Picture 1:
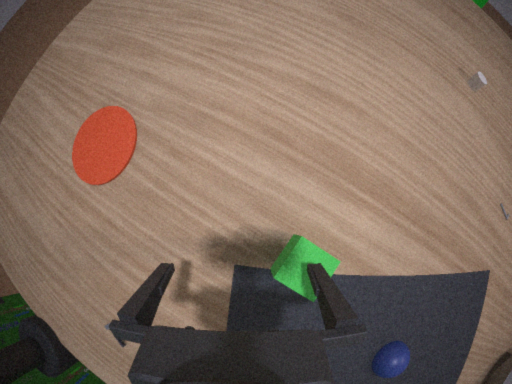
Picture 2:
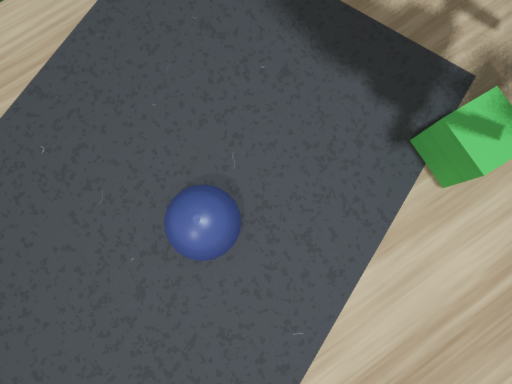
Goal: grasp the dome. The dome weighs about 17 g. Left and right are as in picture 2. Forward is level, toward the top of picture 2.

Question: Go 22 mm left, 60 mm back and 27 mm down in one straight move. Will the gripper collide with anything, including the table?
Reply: No.
